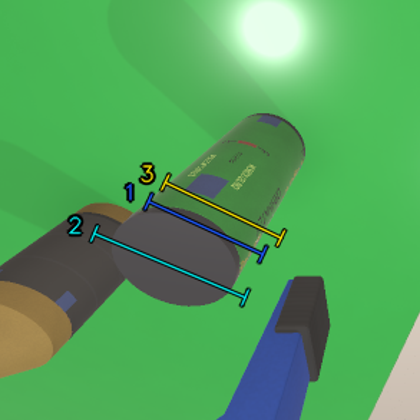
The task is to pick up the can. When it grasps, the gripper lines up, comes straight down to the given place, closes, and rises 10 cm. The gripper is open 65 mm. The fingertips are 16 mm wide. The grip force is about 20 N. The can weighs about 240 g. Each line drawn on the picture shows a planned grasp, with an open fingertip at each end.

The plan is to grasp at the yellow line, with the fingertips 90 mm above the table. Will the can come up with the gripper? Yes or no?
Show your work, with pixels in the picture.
Open fingertips: (165, 182) and (280, 238)
Way in: clear.
The fingers overlap it by 44 mm from their tips.
Width at the pads: 53 mm
Once gripped, the pads press on it head-on.
Weight: about 240 g
Center of mass: (234, 190), 2 mm horizontally from the middle of where it's gripped
The pads can hold that.
Answer: Yes
